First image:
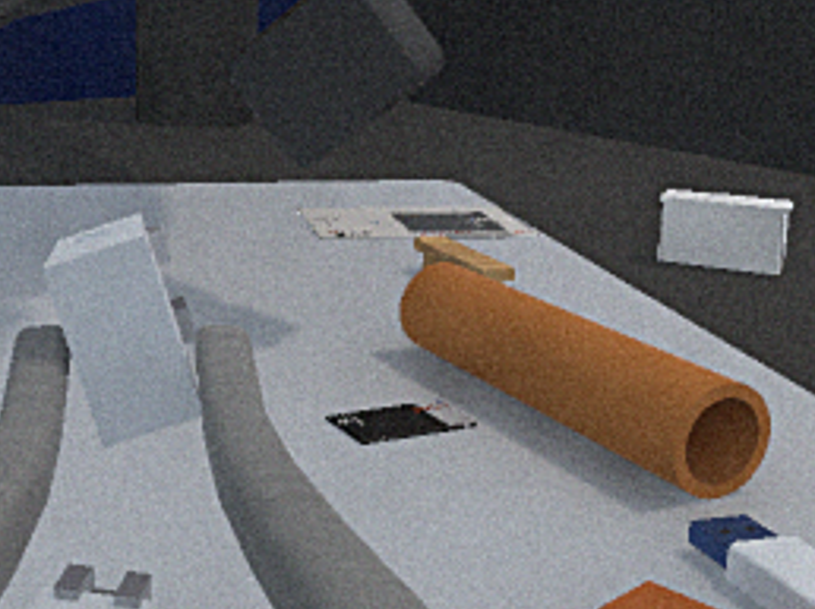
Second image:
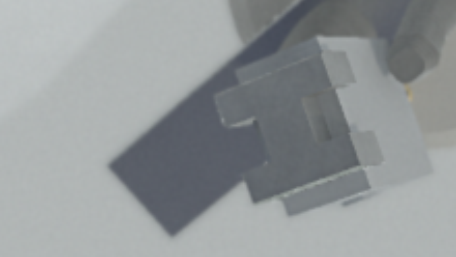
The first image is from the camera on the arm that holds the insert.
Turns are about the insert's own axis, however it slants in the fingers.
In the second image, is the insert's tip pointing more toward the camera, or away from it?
Toward
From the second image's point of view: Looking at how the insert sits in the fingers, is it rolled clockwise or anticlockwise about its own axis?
Clockwise
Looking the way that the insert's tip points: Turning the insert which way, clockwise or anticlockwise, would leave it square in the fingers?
Clockwise
